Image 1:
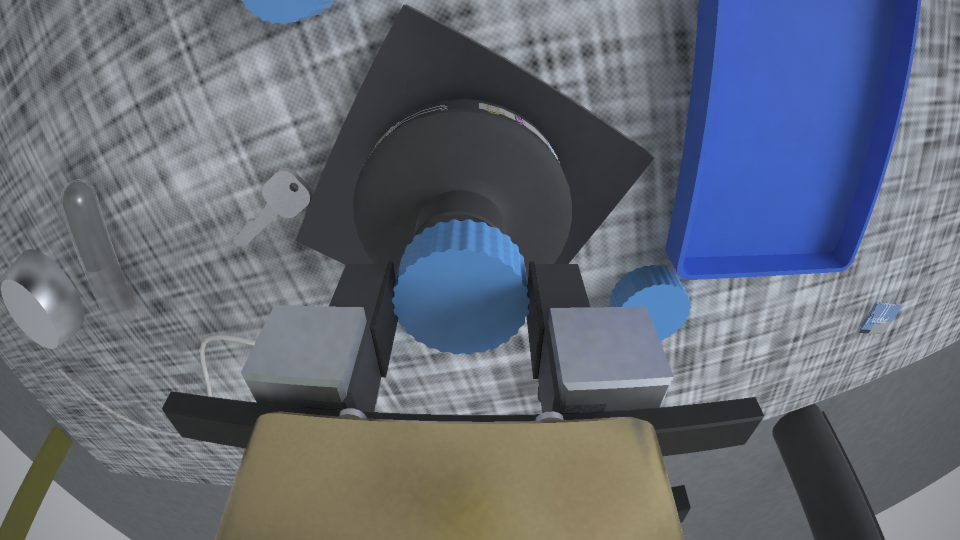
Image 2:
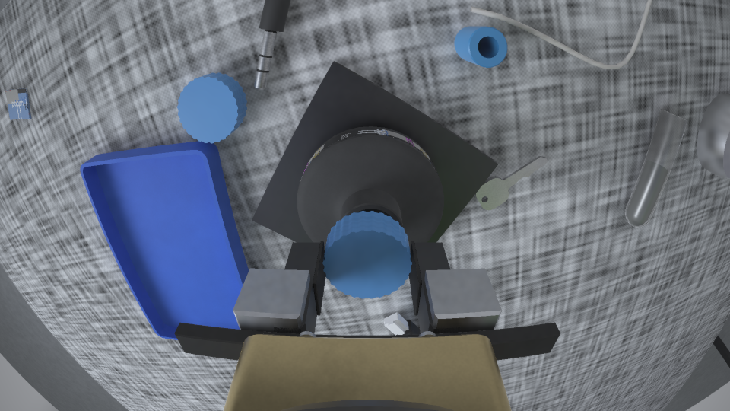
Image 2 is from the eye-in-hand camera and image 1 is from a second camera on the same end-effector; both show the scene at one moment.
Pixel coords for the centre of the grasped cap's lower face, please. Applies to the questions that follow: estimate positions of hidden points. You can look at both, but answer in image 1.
(462, 274)
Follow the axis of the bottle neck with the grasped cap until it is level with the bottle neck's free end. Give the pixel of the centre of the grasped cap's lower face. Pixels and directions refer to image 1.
(463, 253)
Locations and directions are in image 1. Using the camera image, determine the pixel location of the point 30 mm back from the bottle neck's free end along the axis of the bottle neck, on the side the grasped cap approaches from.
(453, 323)
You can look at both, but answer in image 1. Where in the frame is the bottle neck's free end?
(458, 255)
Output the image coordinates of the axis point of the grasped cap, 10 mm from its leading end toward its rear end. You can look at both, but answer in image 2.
(367, 260)
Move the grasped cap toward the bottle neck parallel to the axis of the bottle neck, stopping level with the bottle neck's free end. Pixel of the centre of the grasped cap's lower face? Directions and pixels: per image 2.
(367, 232)
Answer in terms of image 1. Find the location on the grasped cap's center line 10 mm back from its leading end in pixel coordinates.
(461, 296)
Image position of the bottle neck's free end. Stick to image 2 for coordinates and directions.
(370, 231)
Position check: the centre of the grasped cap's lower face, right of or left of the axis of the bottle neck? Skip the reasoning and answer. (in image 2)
Left
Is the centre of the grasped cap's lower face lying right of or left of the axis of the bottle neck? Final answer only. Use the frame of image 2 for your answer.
Left
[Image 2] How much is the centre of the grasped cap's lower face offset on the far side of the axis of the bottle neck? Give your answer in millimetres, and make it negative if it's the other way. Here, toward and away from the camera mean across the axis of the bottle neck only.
0.5
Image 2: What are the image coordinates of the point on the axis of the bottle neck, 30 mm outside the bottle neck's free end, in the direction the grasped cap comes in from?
(371, 275)
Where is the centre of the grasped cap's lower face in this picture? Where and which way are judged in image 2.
(367, 246)
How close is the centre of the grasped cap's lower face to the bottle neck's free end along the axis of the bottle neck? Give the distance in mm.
10.4 mm
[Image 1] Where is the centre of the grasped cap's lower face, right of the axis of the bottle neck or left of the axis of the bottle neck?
Right
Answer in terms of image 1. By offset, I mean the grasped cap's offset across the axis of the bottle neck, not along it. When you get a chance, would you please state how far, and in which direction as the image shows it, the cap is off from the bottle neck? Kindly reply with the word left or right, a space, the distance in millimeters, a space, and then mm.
right 1.5 mm
